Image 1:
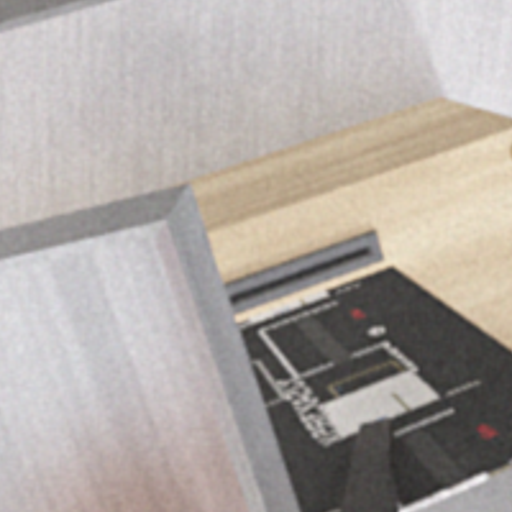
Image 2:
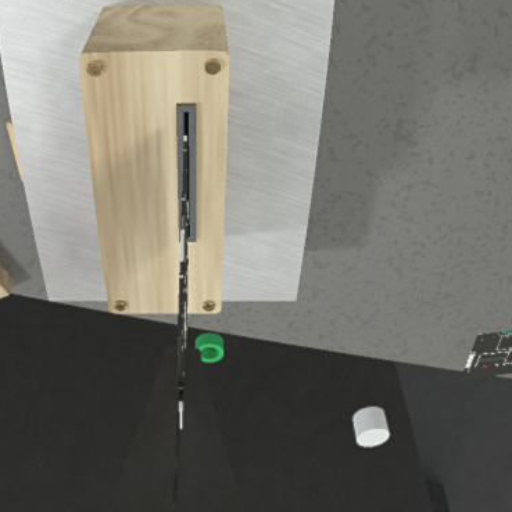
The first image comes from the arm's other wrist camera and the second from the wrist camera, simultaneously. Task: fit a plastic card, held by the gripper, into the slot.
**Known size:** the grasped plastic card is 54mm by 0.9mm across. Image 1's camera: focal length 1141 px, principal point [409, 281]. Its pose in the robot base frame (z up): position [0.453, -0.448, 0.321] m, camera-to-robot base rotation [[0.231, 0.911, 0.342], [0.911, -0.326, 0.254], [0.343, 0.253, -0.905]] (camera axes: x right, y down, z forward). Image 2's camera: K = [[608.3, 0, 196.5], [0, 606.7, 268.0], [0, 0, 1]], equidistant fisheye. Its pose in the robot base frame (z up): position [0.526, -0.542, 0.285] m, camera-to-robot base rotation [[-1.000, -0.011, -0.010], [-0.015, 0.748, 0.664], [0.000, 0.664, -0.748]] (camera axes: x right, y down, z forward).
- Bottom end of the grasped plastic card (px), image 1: [266, 313]
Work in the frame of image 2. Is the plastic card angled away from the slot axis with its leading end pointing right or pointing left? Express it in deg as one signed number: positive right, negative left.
0
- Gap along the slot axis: 14.5 mm
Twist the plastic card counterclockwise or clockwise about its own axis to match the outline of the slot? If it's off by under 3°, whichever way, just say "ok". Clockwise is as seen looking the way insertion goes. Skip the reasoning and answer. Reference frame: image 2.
ok
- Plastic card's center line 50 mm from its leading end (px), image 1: [342, 403]
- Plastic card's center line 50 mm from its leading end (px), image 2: [183, 306]
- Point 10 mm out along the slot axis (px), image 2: [186, 195]
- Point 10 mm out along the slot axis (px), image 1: [259, 307]
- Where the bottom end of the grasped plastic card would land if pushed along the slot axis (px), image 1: [249, 293]
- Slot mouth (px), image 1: [248, 294]
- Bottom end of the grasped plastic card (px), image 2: [186, 203]
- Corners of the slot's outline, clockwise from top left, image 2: [183, 114], [188, 114], [189, 236], [185, 236]
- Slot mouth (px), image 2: [186, 179]
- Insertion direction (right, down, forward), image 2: [0.00, -0.66, 0.75]
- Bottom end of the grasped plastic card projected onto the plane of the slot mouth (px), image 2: [186, 180]
